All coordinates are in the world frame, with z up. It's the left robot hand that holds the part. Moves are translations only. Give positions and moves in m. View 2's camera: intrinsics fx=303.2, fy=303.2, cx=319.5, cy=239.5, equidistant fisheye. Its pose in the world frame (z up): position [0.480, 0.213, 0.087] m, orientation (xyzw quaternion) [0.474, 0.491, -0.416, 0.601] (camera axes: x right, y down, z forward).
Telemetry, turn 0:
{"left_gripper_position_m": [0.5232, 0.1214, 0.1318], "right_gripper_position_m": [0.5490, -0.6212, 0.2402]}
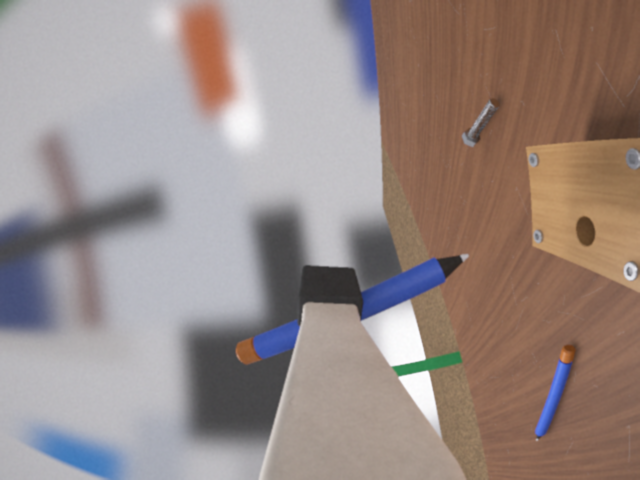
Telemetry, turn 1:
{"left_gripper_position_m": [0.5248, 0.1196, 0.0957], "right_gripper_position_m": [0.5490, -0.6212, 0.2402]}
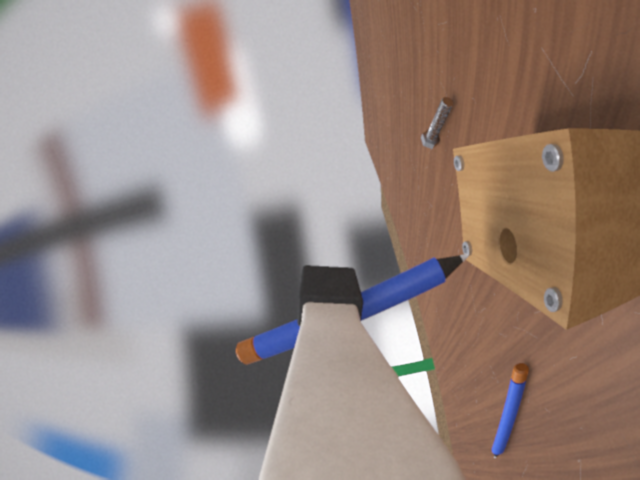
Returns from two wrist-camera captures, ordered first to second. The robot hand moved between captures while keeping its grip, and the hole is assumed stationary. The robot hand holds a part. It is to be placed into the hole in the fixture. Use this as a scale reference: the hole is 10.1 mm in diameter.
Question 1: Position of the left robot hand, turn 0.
[0.5232, 0.1214, 0.1318]
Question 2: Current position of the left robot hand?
[0.5248, 0.1196, 0.0957]
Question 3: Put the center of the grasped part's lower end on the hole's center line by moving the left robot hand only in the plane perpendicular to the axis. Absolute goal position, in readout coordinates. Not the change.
[0.5205, 0.1314, 0.0957]
